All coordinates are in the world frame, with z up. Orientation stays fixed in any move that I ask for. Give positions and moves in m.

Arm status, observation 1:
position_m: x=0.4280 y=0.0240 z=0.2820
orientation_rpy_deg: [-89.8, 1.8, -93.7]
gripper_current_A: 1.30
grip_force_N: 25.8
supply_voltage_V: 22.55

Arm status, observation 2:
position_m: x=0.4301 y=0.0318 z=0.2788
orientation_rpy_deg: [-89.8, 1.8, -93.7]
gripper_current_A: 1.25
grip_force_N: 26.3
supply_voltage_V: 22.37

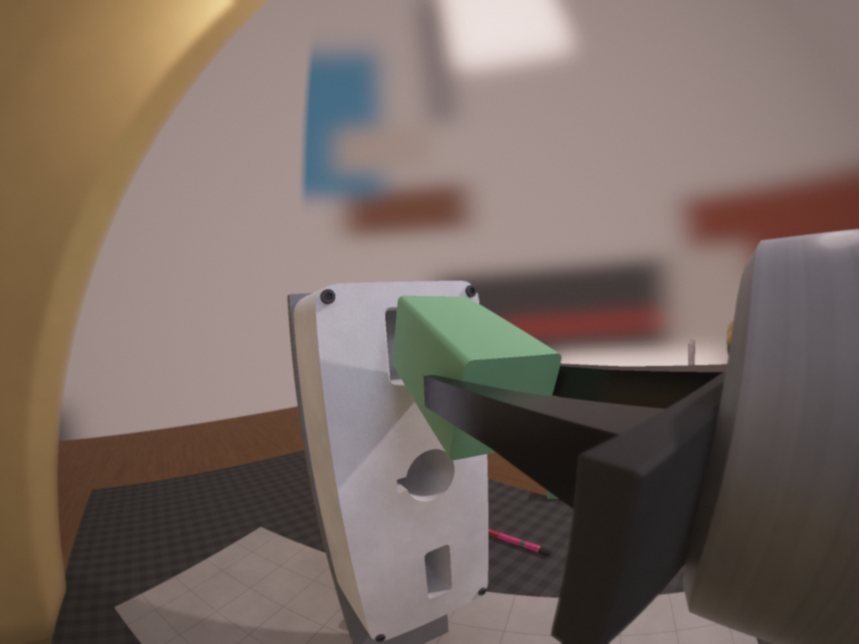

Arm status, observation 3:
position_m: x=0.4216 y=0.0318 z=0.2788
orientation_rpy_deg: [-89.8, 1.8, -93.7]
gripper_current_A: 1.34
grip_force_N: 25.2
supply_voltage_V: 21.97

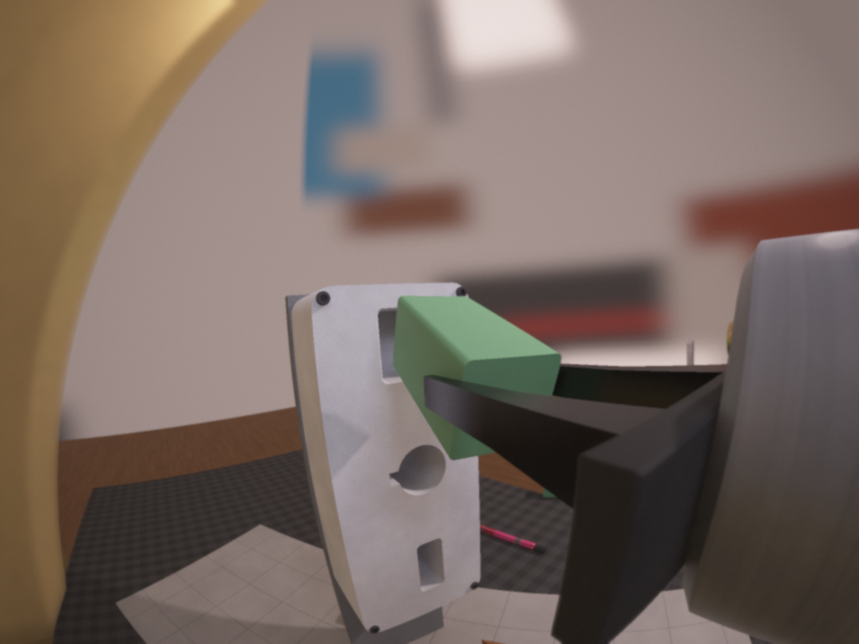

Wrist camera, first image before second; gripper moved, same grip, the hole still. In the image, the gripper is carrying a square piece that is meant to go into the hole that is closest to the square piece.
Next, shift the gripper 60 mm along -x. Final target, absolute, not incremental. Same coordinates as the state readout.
x=0.3616 y=0.0318 z=0.2788

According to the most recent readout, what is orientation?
[-89.8, 1.8, -93.7]

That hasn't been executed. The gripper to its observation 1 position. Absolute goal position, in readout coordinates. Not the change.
x=0.4280 y=0.0240 z=0.2820
